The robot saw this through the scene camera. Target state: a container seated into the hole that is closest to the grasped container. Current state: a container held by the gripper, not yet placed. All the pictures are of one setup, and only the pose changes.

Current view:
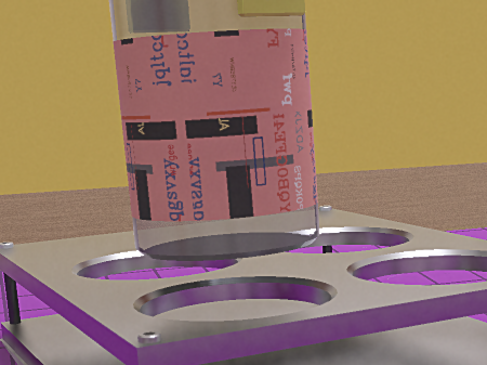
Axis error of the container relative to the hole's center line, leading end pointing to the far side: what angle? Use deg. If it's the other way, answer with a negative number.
-1
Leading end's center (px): (228, 245)
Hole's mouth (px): (236, 296)

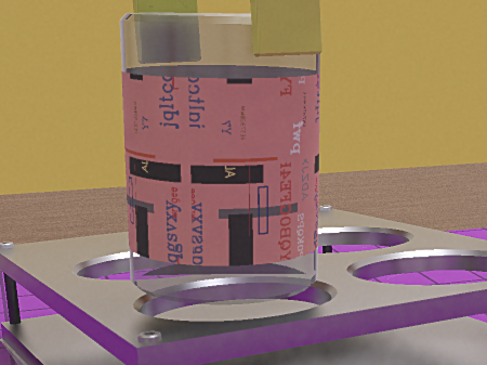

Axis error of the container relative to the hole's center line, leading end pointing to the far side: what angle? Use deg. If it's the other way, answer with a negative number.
4
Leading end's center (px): (224, 280)
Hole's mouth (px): (236, 296)
